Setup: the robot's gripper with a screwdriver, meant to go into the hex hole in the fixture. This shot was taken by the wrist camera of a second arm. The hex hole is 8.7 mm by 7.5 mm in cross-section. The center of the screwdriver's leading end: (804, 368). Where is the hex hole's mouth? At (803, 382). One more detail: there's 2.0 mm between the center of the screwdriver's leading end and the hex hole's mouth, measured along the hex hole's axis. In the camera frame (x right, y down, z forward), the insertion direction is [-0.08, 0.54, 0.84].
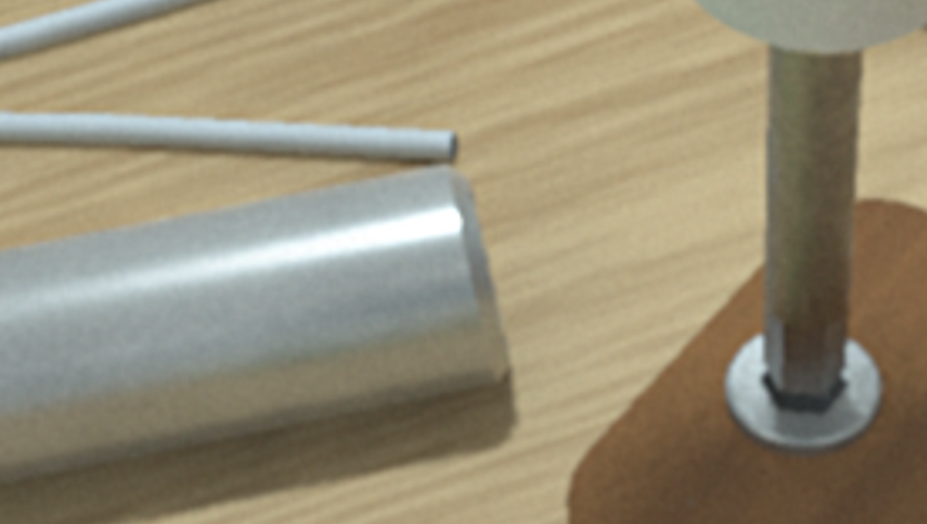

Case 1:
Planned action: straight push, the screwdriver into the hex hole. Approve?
Yes. It's lined up and straight, so slide it straight in.
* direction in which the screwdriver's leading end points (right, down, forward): [-0.08, 0.54, 0.84]
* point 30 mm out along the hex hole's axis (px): (812, 152)
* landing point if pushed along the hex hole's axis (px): (803, 382)
